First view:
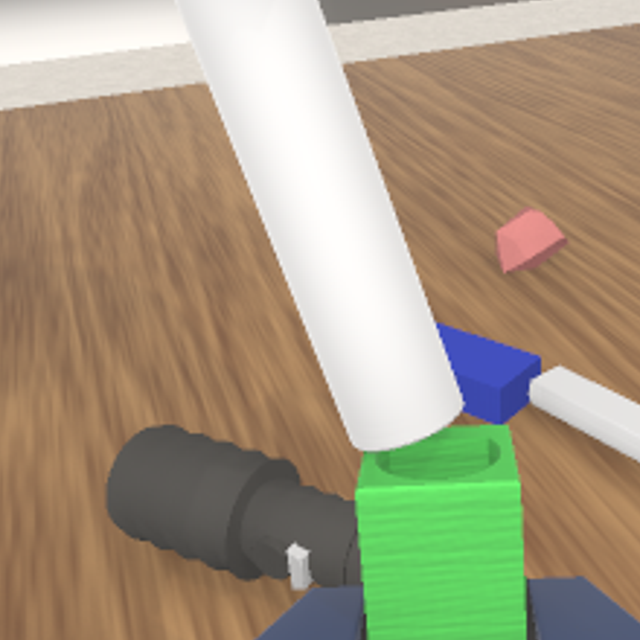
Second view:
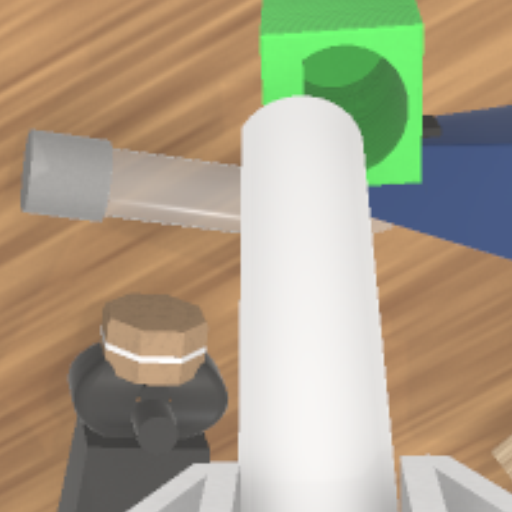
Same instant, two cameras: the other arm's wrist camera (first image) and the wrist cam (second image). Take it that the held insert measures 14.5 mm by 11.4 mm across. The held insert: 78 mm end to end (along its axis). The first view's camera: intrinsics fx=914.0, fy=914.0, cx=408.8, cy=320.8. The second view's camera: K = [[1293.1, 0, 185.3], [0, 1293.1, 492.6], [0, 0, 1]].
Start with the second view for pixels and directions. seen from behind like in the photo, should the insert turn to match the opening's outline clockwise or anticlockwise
clockwise
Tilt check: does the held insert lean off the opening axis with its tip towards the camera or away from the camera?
towards
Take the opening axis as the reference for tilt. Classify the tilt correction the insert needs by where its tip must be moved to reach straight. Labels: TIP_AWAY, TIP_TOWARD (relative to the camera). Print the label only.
TIP_AWAY
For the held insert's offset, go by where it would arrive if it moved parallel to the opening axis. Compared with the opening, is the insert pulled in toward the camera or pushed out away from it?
Pushed out
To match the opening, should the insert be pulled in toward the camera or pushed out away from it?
Pulled in
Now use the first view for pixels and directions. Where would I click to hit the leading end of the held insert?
[408, 423]
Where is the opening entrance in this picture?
[437, 453]
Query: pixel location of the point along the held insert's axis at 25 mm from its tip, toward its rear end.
[335, 231]
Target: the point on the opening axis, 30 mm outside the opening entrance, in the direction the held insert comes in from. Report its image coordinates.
[421, 196]
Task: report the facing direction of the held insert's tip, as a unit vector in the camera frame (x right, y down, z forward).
[0.34, 0.91, 0.23]
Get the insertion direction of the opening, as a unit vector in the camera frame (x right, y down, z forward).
[0.07, 0.97, 0.25]
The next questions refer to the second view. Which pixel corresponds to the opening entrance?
[342, 112]
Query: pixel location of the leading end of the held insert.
[298, 150]
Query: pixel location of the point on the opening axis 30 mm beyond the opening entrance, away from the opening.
[352, 209]
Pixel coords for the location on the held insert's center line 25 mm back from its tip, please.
[304, 295]
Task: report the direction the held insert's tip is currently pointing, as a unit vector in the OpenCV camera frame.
[0.03, -0.76, 0.65]
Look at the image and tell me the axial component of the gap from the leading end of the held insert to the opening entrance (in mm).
2.0
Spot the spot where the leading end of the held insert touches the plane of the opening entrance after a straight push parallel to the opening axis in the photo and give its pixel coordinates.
[298, 145]
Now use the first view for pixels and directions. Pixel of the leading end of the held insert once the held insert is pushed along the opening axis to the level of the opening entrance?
[409, 439]
